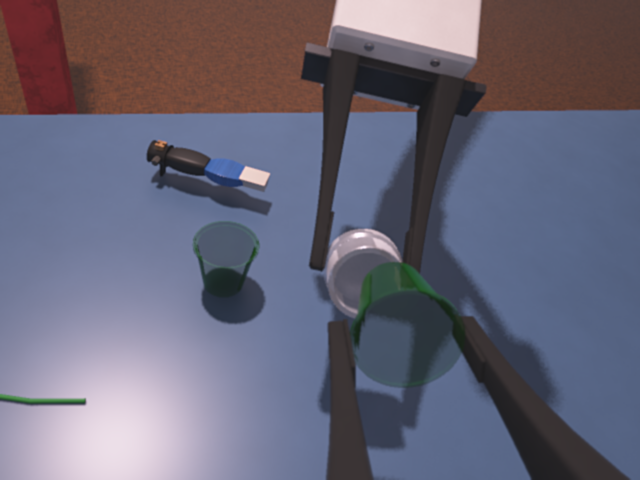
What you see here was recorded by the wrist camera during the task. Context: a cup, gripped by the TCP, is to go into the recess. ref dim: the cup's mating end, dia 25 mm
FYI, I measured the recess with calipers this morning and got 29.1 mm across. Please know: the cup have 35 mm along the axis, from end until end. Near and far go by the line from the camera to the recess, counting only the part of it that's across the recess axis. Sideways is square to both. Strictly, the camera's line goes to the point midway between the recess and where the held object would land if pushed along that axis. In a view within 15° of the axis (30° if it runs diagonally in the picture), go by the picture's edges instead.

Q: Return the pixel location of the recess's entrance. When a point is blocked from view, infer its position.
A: (367, 284)
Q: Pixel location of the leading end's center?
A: (392, 290)
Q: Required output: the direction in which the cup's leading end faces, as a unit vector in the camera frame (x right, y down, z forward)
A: [0.00, -0.38, 0.92]
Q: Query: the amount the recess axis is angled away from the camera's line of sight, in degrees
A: 22.9 degrees
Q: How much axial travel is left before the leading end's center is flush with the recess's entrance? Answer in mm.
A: 17.0 mm
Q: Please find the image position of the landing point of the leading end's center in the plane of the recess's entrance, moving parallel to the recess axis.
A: (385, 274)
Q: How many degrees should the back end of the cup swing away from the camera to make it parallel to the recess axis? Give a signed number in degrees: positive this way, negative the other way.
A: -5.3
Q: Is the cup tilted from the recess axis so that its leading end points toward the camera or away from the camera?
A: toward
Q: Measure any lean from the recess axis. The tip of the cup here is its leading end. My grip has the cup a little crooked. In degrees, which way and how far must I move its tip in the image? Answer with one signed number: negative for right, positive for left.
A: 2.8°
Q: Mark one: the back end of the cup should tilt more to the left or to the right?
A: right
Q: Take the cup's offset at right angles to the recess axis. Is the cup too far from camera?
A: No
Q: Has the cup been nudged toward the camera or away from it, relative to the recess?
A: Toward it
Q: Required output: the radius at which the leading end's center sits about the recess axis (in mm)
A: 9.0 mm
